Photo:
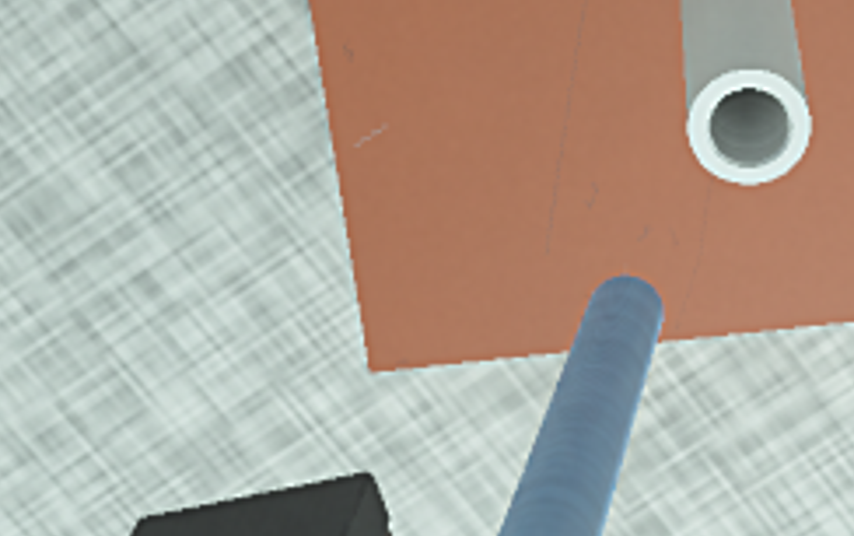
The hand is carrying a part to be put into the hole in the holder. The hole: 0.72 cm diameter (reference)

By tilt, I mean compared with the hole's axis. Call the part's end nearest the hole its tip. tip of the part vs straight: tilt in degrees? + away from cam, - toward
+11°

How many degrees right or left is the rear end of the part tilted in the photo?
4° left.

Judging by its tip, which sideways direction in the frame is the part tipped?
Right

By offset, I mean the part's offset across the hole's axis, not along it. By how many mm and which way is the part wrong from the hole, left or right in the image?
12 mm left

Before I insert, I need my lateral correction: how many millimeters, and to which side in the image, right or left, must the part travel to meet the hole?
12 mm, right

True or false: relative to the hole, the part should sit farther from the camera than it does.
False

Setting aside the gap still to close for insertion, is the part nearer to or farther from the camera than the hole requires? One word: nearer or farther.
farther
